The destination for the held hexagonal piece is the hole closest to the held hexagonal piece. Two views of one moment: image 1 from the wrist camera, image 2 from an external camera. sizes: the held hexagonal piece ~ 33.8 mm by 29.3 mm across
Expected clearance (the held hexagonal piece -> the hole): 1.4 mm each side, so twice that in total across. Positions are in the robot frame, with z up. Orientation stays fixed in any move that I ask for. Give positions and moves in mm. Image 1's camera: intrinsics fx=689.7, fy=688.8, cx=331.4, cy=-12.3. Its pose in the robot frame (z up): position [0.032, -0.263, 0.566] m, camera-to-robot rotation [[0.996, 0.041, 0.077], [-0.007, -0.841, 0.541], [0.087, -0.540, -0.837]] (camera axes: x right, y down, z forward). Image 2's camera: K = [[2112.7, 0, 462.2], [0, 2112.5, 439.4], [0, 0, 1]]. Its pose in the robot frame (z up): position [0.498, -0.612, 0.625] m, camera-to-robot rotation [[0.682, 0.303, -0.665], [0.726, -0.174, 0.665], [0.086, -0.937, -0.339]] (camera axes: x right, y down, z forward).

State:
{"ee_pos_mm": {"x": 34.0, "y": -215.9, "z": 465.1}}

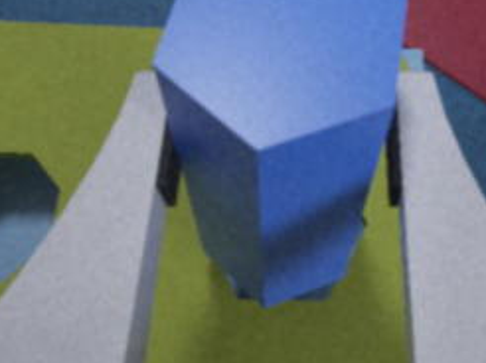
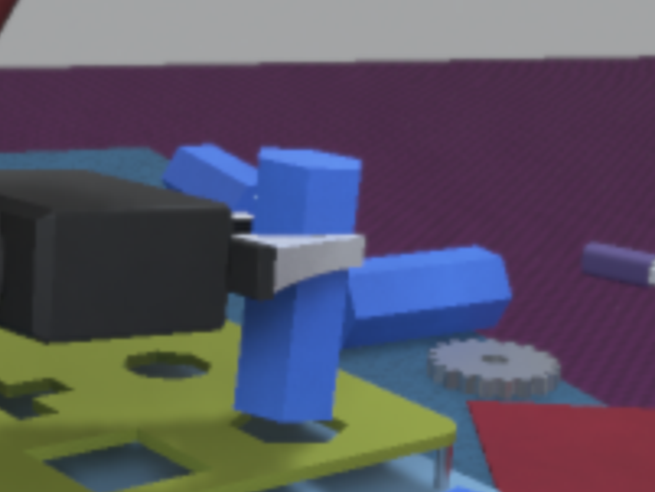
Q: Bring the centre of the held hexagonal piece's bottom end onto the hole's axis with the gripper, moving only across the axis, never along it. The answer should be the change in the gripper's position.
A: {"x": 0.9, "y": 2.0, "z": 0.0}

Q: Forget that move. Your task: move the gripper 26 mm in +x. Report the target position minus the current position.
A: {"x": 26.0, "y": 0.0, "z": 0.0}
